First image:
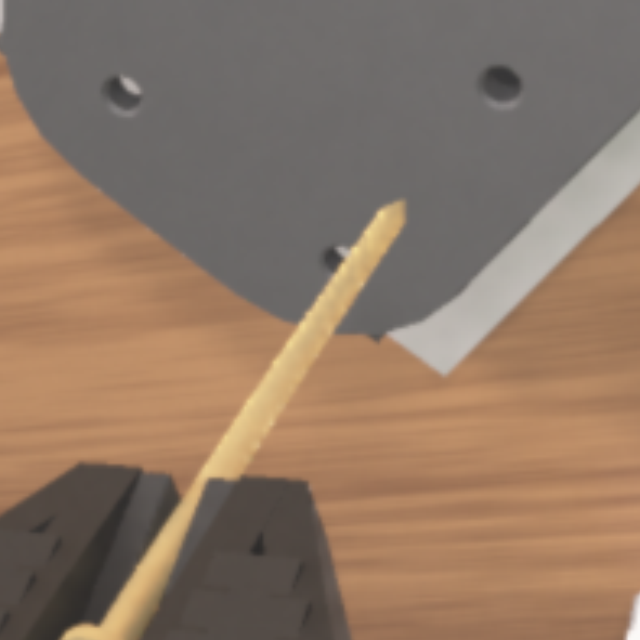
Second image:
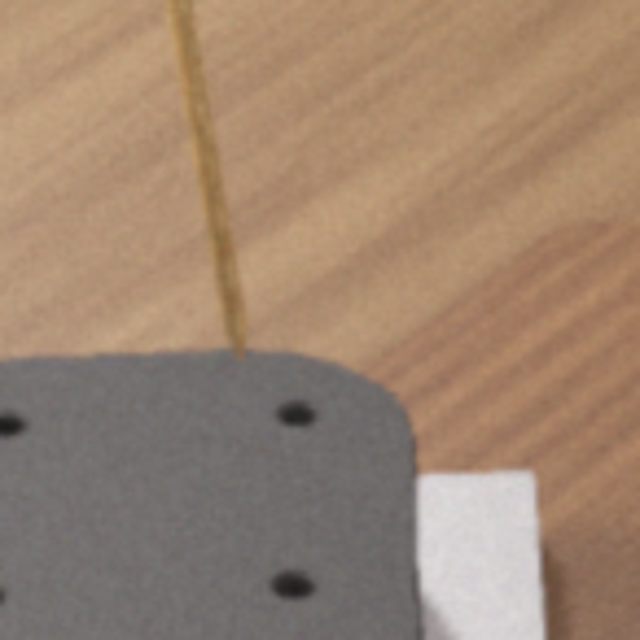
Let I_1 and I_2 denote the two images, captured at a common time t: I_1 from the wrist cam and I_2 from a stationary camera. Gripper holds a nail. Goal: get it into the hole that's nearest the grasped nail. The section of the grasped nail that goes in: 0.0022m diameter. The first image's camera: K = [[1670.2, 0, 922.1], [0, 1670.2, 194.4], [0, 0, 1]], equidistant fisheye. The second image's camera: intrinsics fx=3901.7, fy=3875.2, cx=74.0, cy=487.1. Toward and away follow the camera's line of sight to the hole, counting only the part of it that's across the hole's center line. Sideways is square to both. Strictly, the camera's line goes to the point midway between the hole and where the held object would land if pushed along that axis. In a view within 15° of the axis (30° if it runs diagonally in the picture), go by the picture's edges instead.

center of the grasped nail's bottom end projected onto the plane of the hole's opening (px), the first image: (473, 63)
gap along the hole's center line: 25 mm
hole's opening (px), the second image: (294, 584)
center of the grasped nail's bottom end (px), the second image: (241, 361)

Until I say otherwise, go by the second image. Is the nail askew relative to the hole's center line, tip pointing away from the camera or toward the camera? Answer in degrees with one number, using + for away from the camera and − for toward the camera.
-6
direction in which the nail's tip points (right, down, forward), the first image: [0.00, -0.40, 0.92]
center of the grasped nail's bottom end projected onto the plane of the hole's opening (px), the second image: (256, 584)
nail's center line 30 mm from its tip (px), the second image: (187, 56)
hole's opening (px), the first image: (500, 87)

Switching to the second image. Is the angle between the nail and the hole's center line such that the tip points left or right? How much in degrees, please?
right, 5 deg

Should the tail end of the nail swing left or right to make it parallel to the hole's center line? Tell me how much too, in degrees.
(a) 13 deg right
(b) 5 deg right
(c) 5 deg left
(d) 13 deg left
b
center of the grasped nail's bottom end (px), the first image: (403, 201)
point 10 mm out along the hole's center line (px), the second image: (289, 497)
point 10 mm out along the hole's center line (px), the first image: (476, 138)

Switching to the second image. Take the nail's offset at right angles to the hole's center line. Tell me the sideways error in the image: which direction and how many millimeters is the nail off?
Left, 4 mm

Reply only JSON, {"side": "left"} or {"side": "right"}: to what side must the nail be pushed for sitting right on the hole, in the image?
{"side": "right"}
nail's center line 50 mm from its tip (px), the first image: (172, 548)
